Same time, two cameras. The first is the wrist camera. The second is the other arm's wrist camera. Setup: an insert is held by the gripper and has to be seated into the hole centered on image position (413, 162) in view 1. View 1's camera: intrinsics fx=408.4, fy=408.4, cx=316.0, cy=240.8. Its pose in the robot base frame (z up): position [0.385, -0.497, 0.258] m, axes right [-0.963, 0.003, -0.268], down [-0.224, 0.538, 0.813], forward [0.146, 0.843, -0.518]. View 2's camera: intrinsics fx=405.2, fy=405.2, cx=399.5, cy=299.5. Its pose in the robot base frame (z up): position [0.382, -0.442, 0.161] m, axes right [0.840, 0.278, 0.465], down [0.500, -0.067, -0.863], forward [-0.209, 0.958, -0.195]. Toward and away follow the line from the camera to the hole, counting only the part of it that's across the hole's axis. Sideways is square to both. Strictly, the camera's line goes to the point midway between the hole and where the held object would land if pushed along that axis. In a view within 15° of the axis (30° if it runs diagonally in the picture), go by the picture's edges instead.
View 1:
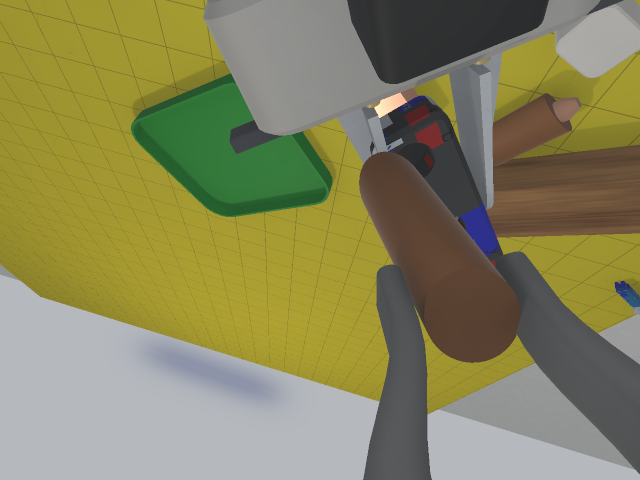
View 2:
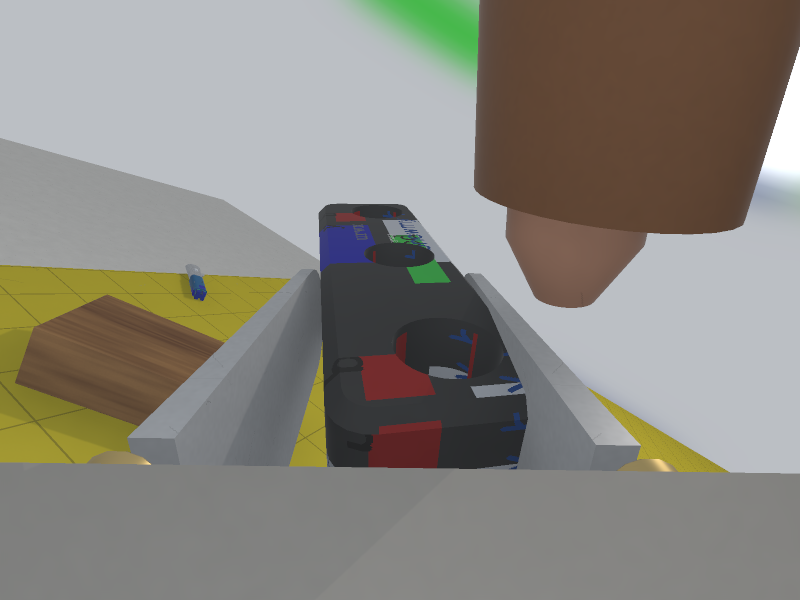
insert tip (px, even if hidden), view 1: [383, 177]
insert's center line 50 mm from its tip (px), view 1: [442, 271]
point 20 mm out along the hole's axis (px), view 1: [429, 190]
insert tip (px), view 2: [563, 295]
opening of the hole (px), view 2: [447, 344]
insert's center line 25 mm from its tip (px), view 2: [596, 53]
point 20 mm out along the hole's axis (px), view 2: [463, 202]
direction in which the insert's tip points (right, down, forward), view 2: [0.05, 0.91, 0.42]
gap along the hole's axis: 10.5 mm
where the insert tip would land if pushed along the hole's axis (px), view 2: [545, 366]
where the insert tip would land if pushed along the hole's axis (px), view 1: [377, 164]
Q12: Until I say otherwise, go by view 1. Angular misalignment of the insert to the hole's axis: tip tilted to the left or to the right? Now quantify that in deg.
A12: left, 5°
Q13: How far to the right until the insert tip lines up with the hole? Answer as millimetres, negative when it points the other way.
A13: 11.6
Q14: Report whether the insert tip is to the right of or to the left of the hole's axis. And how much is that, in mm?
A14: left, 11.6 mm
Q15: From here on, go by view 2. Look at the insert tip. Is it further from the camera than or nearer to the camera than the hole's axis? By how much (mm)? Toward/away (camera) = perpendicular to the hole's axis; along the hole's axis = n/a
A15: nearer, 0.5 mm
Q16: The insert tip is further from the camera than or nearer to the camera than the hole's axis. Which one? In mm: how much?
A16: nearer, 0.5 mm
